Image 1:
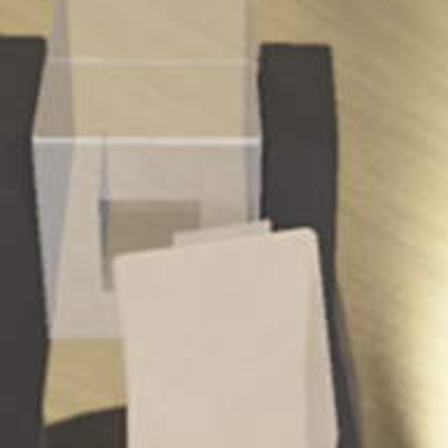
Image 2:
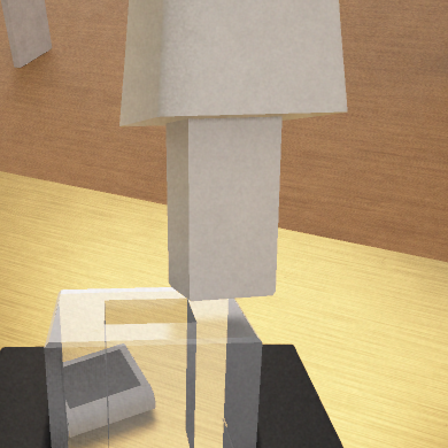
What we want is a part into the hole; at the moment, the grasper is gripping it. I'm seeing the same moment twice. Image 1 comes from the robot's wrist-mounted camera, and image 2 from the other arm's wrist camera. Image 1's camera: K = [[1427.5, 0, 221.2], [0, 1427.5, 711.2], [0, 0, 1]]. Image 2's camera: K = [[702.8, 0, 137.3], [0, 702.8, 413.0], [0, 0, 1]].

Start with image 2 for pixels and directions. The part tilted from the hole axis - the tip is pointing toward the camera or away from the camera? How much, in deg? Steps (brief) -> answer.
If it were straight, the part would be seen about 76° from end-on
It's seen about 79° from end-on
Its rear end leans 79 - 76 = 3° away from the camera, so its tip points toward the camera
=> Toward, 3 degrees
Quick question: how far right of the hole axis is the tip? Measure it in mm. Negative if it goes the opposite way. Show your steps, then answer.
Tip at [219, 291], hole at [148, 310]
Gap along the axis ≈ 2.2 mm
Pushed straight in, it lands at [218, 312]
Its miss has a component of 70.8 px right
Scale that way ≈ 9.5 px/mm
Offset = 70.8 / 9.5 = 7.5 mm
=> 7.5
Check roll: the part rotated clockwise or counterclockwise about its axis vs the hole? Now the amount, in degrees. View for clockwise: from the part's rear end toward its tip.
Counterclockwise, 9 degrees
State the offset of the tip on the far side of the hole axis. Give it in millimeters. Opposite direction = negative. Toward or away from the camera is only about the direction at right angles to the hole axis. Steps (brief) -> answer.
Image 2: tip at [219, 291], hole at [148, 310]
Image 1: tip at [228, 270], hole at [149, 246]
Let g be the gap along the axis, d the offset away from image 2's camera, and s the offset to the right in image 2
s ≈ 7.4 mm
In image 2 it looks 1.9 mm out along the axis: 0.96 g + 0.28 d - 0.01 s = 1.9
In image 1 it looks 1.7 mm out along the axis: 0.47 g - 0.88 d + 0.03 s = 1.7
Solving: g = 2.2 mm, d = -0.5 mm
=> -0.5
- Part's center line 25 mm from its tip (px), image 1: [230, 405]
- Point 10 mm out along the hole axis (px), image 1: [147, 301]
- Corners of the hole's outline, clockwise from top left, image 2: [104, 300], [187, 298], [196, 322], [104, 324]
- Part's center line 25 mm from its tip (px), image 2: [222, 17]
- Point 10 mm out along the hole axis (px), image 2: [147, 213]
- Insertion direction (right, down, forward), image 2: [0.01, 0.91, 0.41]
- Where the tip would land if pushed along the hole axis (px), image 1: [228, 258]
